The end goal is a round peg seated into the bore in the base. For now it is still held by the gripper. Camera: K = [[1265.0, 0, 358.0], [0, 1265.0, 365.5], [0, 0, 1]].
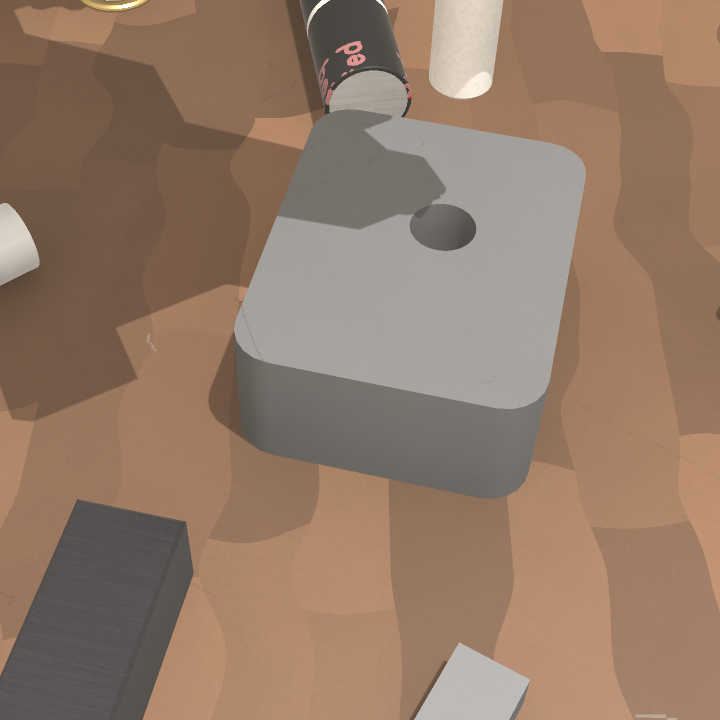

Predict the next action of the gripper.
It's lined up and straight, so guide it straight in.
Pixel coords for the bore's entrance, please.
(443, 226)
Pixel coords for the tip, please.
(459, 84)
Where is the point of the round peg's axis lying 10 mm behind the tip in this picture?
(466, 29)
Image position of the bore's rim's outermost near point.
(440, 250)
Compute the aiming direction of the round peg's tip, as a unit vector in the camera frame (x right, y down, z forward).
[-0.03, 0.64, 0.77]
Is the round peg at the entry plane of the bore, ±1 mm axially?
no
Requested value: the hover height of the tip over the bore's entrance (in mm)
30.3 mm
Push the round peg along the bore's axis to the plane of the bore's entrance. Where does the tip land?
(444, 226)
